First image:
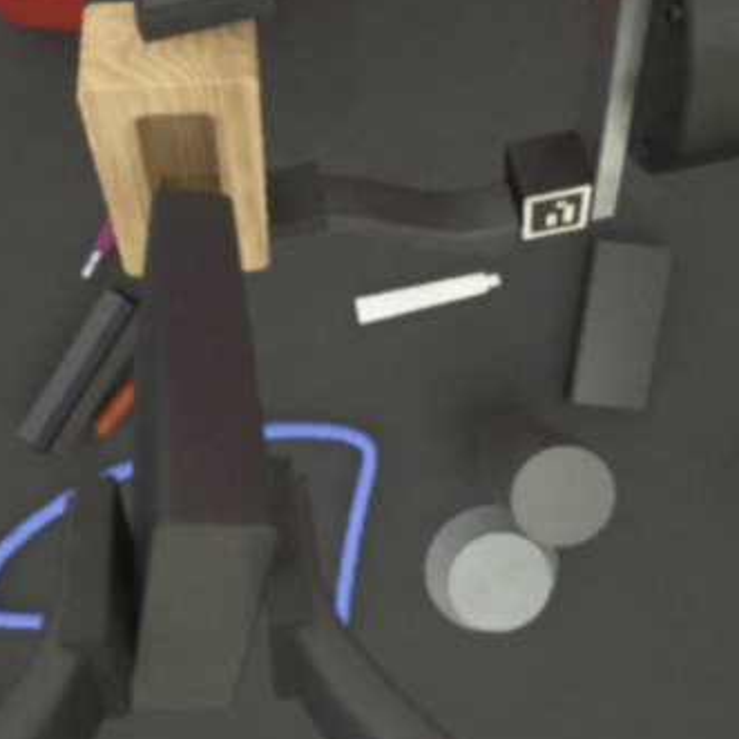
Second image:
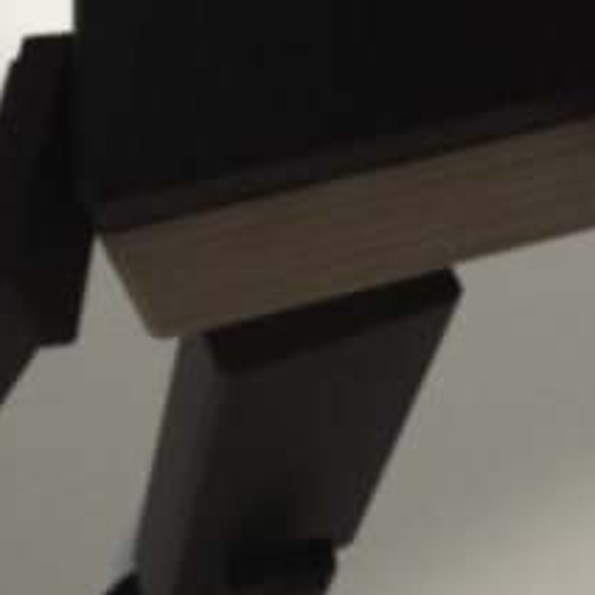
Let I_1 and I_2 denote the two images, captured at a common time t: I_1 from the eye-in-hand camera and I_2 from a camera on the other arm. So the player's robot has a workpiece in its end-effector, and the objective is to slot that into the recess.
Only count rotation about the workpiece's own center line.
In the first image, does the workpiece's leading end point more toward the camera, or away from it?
away

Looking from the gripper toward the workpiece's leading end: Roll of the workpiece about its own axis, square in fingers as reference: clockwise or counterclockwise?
clockwise

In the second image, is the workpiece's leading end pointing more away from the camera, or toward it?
toward
